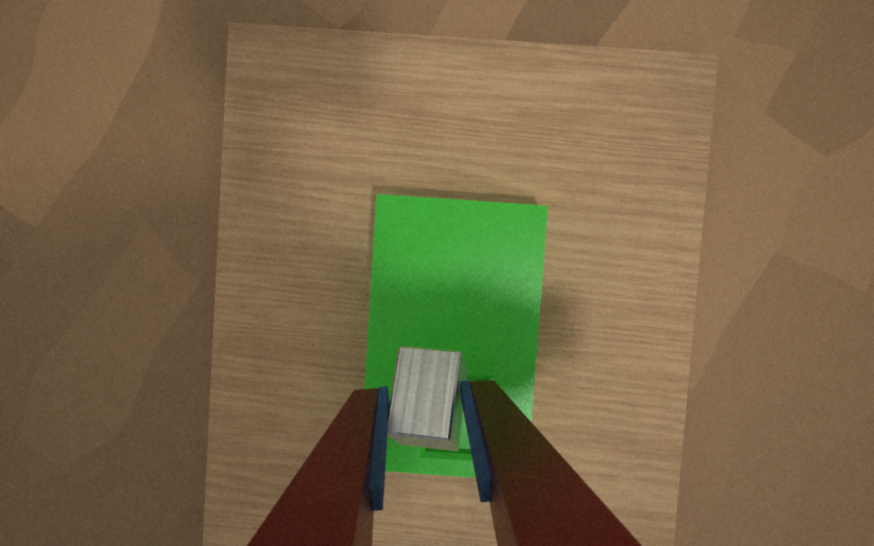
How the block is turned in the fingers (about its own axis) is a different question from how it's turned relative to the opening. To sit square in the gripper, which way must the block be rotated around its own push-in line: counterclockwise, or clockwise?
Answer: It must be rotated counterclockwise, by 11.7 degrees.
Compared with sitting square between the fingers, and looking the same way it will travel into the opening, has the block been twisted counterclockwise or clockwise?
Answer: clockwise
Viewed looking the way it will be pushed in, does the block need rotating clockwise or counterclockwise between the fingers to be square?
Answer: counterclockwise
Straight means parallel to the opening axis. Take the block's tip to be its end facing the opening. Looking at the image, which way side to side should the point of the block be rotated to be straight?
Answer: Left
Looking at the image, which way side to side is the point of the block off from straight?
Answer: Right
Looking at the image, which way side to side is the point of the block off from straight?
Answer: Right
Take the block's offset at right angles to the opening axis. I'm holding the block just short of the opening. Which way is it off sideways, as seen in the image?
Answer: Left.
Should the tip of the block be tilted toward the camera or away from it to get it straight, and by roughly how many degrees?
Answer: Toward the camera, 27.7°
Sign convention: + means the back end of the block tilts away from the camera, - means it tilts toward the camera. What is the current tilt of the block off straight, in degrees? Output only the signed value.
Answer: -27.7
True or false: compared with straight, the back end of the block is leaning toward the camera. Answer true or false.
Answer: true
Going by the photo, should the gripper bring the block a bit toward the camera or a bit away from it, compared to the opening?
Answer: A bit away from the camera, 9 mm.
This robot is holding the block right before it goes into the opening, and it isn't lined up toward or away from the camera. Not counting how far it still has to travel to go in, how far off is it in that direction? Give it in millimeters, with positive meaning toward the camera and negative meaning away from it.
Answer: +9 mm
